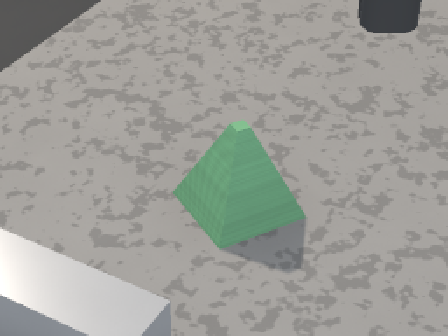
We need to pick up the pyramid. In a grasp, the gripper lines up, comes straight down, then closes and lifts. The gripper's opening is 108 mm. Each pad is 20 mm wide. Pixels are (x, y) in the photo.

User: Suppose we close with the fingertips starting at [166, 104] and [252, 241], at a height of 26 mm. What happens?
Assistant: It's held firmly, and lifts cleanly.
